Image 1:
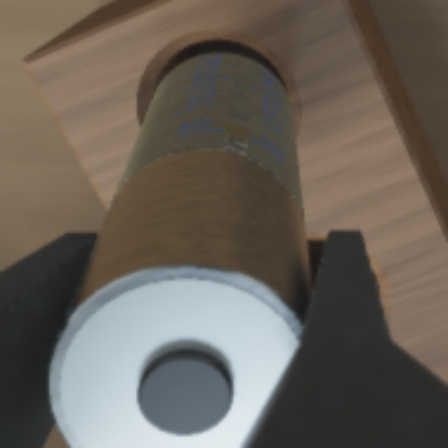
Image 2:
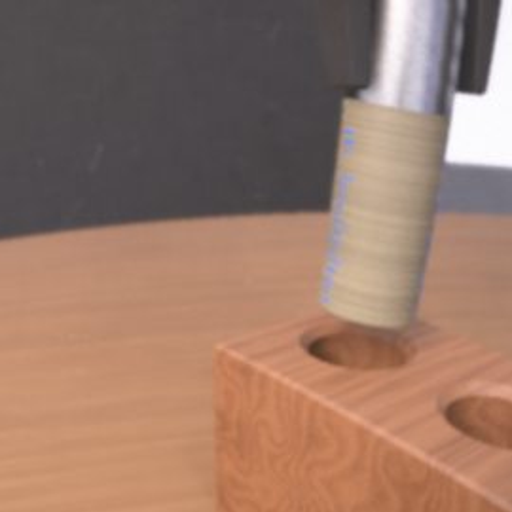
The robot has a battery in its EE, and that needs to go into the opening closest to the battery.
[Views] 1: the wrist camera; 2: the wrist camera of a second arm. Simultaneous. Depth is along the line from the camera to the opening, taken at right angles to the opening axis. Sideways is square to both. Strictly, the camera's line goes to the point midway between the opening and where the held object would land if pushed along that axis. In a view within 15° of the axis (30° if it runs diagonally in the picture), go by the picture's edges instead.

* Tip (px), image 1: (222, 121)
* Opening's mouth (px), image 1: (219, 110)
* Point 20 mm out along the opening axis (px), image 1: (197, 152)
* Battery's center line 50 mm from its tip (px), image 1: (202, 273)
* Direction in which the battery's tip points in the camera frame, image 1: [-0.14, -0.32, 0.94]
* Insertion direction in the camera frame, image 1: [-0.03, -0.32, 0.95]
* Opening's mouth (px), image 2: (358, 344)
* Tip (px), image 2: (366, 310)
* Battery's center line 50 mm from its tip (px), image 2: (403, 73)
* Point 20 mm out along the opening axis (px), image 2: (364, 254)
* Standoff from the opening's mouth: 7.5 mm
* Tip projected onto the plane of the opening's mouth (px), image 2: (363, 342)
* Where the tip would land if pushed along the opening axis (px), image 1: (229, 107)

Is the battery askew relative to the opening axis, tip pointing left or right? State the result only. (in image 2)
Left

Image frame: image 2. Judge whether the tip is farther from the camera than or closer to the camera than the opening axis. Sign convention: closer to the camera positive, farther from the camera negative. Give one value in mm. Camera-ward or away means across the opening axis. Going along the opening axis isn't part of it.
-1.2
